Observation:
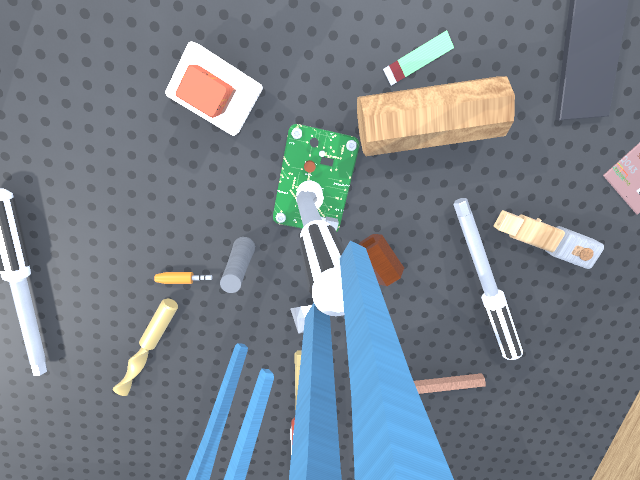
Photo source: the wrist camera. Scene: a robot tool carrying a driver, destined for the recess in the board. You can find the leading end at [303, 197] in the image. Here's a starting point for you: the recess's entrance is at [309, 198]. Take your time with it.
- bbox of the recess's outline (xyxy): [302, 191, 317, 205]
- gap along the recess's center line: 2.3 mm
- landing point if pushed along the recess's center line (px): [303, 196]

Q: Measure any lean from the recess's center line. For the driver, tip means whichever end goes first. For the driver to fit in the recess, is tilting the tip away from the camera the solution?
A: No

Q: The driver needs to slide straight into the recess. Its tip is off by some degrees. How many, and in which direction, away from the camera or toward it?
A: 3.1 degrees, away from the camera.

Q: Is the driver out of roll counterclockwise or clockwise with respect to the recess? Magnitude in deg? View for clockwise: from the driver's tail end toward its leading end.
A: clockwise, 3.5 degrees

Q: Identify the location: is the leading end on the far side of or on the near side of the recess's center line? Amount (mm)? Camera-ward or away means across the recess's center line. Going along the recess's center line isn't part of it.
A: near side, 1.0 mm

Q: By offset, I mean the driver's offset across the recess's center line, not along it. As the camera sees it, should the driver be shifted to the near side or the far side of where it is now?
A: the far side

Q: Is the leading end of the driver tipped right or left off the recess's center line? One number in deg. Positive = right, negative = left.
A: -4.7
